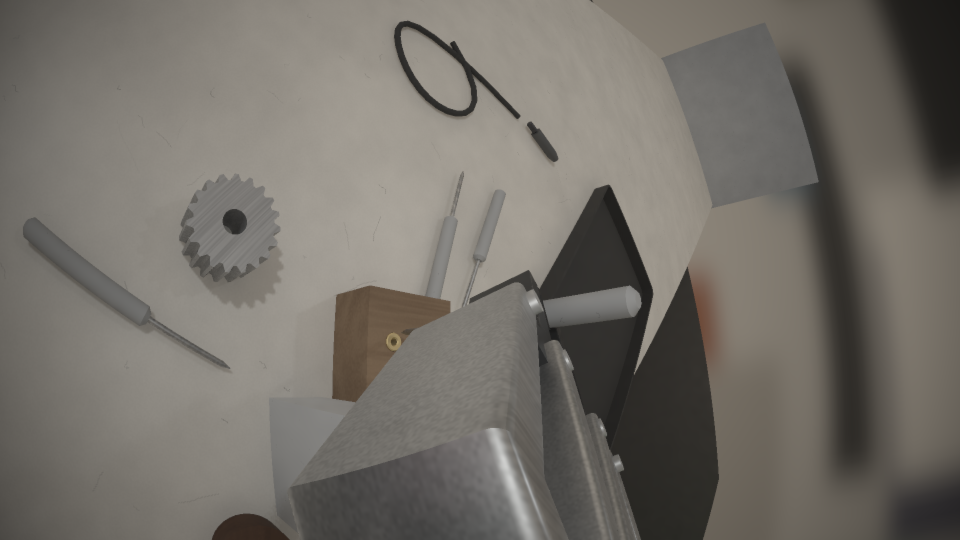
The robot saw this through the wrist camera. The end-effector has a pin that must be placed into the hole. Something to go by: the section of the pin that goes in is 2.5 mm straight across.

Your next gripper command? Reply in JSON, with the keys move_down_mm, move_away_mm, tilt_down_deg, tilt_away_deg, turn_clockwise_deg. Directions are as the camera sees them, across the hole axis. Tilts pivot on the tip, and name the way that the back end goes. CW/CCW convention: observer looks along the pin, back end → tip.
{"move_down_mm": 3.5, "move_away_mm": -1.9, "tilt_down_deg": 0, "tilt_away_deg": 0, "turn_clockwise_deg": 0}
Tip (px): (401, 332)
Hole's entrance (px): (394, 341)
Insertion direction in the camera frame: [-0.74, 0.18, 0.64]
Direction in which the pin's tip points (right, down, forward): [-0.74, 0.18, 0.64]
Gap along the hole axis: 2.9 mm
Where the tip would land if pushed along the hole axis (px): (397, 333)
